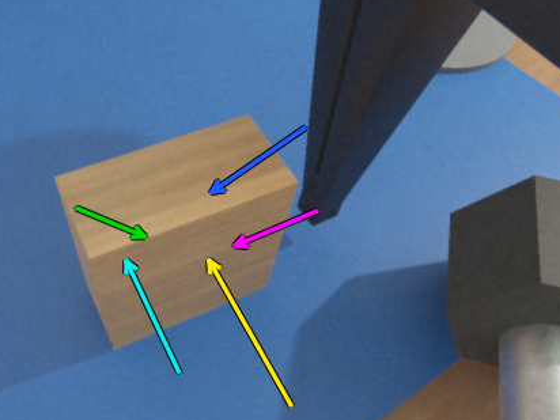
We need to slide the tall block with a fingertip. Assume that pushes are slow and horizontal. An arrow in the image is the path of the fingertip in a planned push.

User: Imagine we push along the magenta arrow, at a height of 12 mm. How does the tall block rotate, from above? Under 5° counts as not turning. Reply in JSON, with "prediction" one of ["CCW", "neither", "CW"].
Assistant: {"prediction": "neither"}

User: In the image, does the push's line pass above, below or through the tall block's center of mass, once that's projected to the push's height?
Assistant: Through it

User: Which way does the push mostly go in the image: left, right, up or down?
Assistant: left

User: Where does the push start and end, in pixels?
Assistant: From (316, 211) to (235, 245)
